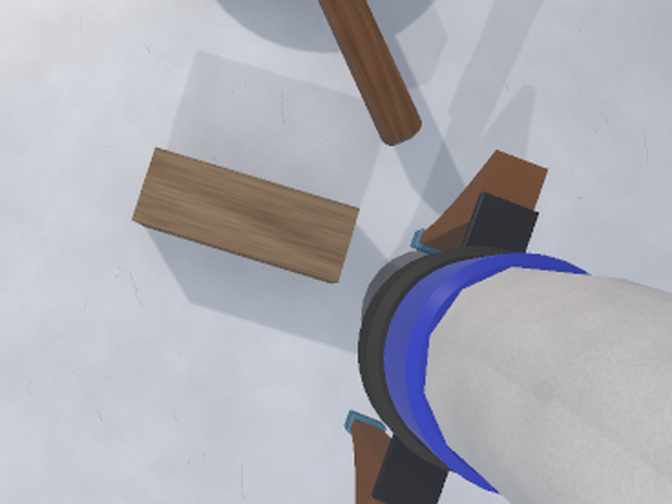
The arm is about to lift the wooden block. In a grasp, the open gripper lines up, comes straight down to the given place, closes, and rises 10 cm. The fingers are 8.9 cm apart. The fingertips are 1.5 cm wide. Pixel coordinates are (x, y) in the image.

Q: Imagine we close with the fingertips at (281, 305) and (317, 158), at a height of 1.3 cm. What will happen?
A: It's held firmly, and lifts cleanly.
